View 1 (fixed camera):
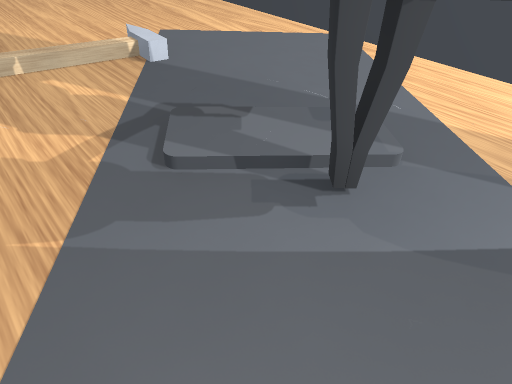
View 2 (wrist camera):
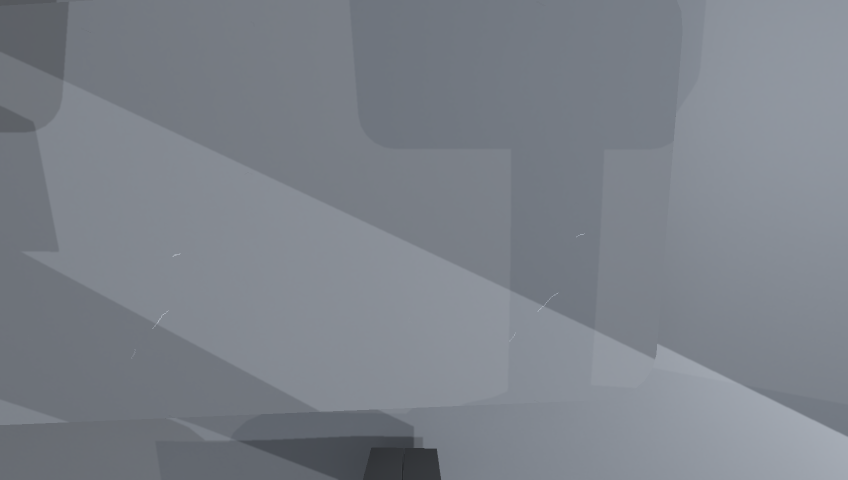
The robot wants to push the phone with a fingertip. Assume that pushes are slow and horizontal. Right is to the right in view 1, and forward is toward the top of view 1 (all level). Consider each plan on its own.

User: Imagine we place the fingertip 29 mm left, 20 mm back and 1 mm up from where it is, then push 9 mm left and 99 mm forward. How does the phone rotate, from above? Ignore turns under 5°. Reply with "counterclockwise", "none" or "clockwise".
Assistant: none

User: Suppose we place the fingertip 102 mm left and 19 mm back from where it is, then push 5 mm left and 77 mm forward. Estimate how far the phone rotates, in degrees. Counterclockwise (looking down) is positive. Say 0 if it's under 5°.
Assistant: -26

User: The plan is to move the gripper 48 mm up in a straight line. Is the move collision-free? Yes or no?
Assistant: Yes

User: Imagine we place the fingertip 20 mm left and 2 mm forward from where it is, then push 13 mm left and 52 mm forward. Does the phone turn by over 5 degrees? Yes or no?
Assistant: No

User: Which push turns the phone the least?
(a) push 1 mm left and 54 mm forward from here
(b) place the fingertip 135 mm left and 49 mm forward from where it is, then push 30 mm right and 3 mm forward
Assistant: (b)

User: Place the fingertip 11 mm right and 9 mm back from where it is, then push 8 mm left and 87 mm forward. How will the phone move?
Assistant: It slides, and turns counterclockwise by about 35° (seen from above).

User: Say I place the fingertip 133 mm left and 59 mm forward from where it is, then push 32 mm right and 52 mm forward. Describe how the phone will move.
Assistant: It slides, and turns clockwise by about 20° (seen from above).
